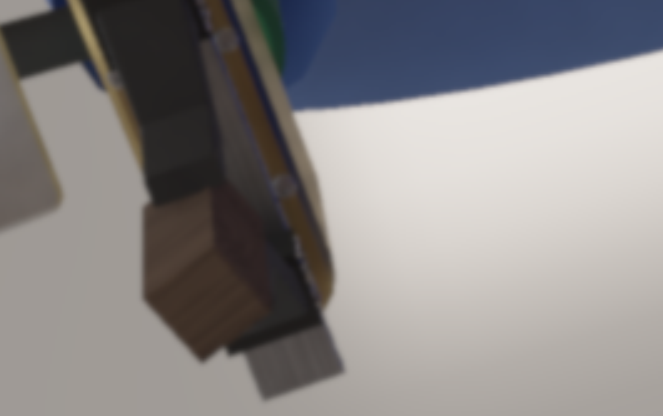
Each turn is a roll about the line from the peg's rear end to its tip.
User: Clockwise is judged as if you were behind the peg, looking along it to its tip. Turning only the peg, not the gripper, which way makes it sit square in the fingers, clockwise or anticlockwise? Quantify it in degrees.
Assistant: anticlockwise, 19 degrees
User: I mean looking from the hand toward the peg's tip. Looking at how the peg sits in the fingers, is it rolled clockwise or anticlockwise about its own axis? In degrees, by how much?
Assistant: clockwise, 19 degrees
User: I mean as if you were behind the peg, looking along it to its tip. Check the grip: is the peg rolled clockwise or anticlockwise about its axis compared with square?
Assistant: clockwise
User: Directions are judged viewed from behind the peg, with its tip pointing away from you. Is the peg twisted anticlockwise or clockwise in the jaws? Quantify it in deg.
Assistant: clockwise, 19 degrees
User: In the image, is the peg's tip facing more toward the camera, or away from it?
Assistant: toward
